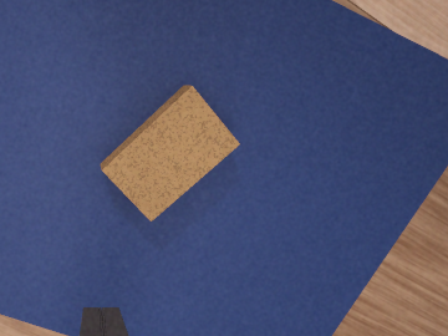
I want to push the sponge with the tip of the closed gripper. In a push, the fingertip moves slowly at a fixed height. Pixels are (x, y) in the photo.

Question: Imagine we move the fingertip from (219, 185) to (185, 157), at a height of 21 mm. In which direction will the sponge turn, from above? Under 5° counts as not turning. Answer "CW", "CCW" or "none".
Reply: CCW
